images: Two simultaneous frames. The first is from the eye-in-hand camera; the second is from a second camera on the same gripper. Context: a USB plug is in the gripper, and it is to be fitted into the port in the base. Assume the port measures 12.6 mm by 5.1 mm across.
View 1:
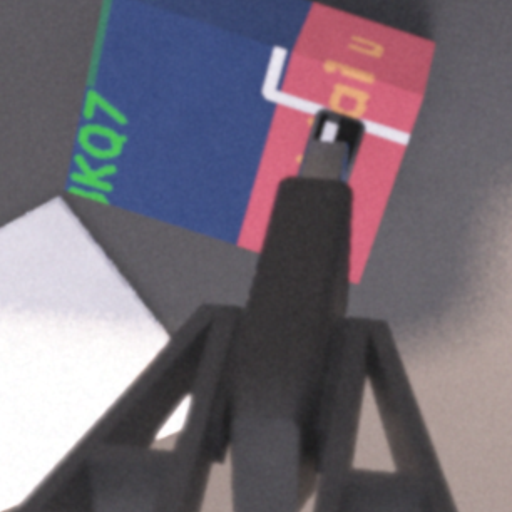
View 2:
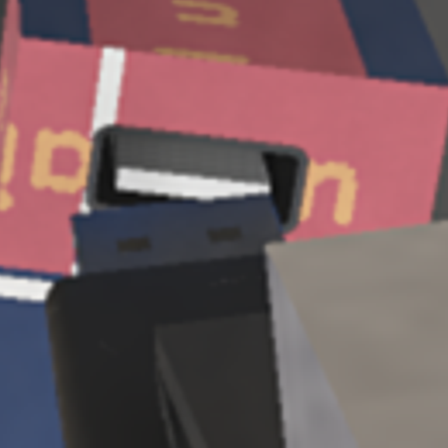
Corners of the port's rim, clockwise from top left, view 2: (102, 131), (300, 155), (288, 227), (92, 203)
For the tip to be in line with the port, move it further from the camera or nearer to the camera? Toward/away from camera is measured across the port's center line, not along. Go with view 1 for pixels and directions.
Further
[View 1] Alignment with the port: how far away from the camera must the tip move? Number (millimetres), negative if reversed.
2
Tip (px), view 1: (326, 186)
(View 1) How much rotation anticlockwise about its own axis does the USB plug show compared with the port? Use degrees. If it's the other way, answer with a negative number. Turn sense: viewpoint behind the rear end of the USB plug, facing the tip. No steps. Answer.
14
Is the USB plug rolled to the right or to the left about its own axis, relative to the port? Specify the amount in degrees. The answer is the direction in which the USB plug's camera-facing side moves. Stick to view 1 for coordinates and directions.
14° left
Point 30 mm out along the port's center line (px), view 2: (244, 424)
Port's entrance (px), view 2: (196, 179)
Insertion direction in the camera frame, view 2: [0.08, -0.28, 0.96]
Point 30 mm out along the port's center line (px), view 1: (285, 292)
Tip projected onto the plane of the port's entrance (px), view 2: (160, 165)
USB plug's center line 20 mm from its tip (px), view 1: (305, 283)
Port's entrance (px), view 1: (327, 163)
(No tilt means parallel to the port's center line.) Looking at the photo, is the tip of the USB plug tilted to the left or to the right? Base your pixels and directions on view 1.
To the left.
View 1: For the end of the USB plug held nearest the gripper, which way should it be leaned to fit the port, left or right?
left
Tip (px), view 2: (172, 235)
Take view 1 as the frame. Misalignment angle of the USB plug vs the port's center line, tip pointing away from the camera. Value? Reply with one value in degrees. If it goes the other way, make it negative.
-2
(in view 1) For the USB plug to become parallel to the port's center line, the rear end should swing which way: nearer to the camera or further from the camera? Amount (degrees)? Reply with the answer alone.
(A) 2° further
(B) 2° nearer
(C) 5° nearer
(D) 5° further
B
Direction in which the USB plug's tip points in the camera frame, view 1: [0.07, -0.59, 0.81]
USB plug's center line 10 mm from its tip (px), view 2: (192, 307)
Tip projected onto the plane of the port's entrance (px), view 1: (338, 148)
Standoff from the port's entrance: 10 mm
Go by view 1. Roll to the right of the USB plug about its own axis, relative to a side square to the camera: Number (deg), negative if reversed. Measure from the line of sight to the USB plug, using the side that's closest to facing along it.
-9
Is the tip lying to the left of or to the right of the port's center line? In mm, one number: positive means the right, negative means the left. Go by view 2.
-2
